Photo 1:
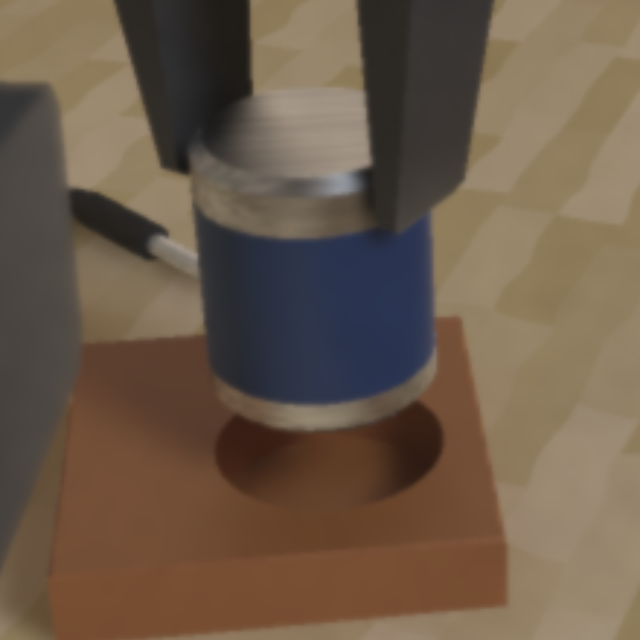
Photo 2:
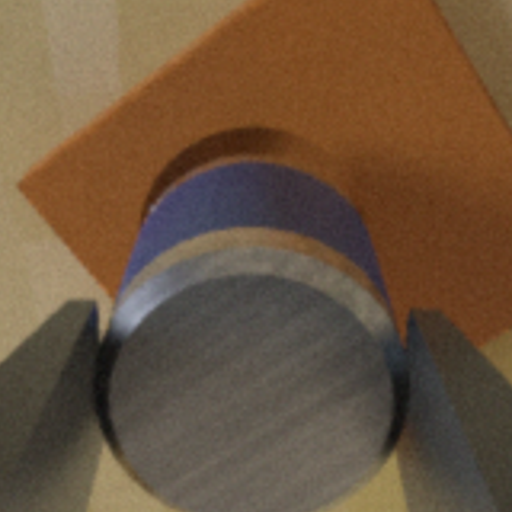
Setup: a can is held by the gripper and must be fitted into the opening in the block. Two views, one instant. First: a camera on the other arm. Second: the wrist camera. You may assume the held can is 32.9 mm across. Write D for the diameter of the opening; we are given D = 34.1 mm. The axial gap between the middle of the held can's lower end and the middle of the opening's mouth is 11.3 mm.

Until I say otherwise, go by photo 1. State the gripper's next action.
It's lined up and straight, so slide it straight in.
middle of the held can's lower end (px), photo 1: (324, 378)
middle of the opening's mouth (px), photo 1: (329, 442)
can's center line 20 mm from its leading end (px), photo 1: (316, 258)
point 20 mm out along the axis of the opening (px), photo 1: (322, 327)
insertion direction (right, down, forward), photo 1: [0.00, 0.88, 0.48]
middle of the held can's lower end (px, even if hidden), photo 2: (254, 269)
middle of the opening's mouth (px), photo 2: (253, 242)
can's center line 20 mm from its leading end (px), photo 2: (252, 327)
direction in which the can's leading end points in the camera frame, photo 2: [0.02, -0.46, 0.89]
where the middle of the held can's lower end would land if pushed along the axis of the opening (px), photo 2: (254, 242)
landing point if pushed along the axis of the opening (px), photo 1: (328, 442)
